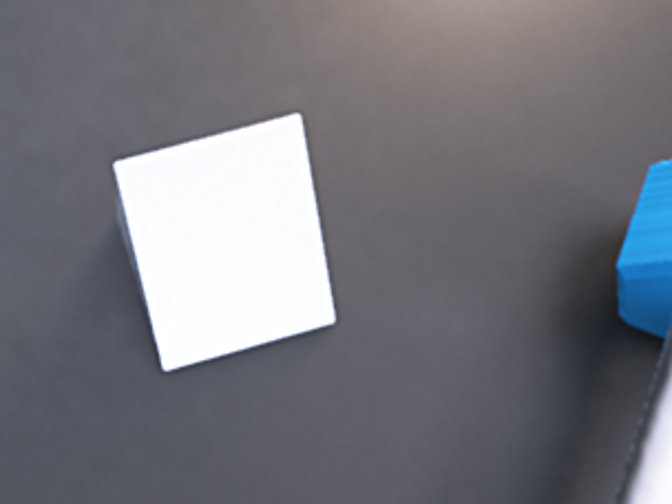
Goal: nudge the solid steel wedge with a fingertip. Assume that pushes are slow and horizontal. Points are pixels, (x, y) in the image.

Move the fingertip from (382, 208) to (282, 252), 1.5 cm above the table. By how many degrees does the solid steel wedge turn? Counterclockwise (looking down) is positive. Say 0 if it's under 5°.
-15
